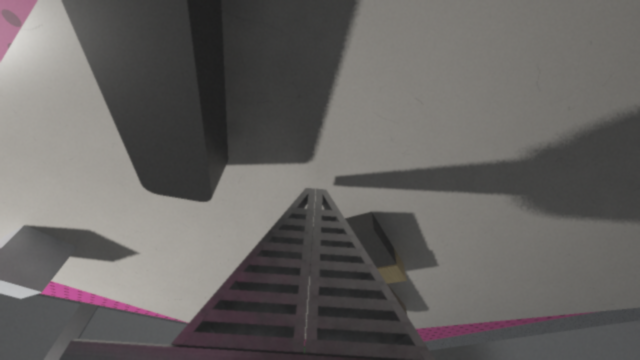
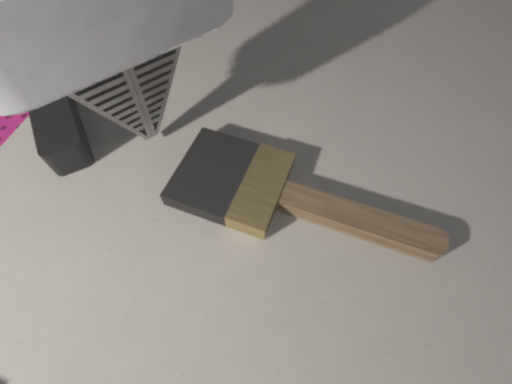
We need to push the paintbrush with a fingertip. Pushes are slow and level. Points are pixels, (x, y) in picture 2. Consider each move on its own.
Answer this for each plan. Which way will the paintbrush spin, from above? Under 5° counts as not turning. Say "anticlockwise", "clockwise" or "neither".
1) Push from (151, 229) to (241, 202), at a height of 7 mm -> clockwise
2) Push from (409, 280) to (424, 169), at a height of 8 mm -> anticlockwise
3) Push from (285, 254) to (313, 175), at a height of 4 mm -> anticlockwise
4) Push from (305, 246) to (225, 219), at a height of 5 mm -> clockwise
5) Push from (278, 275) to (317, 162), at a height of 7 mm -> anticlockwise
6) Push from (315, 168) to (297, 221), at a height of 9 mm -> clockwise
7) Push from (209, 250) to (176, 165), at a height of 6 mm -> clockwise
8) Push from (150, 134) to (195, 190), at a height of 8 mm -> anticlockwise
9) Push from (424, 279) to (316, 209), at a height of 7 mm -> anticlockwise
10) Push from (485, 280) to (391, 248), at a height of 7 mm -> neither
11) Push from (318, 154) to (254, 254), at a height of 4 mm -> clockwise
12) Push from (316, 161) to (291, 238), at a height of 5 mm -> clockwise
